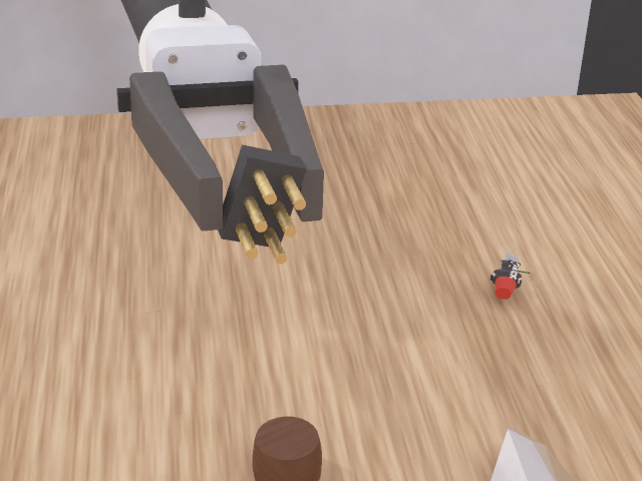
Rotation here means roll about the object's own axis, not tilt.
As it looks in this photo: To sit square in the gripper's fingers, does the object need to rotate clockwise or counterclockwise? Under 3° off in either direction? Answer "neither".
Counterclockwise

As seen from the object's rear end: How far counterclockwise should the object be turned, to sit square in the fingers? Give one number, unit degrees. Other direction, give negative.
-16.6

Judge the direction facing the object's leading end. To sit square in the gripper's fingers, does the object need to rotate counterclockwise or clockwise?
Counterclockwise

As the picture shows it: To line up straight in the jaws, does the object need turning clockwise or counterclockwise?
Counterclockwise
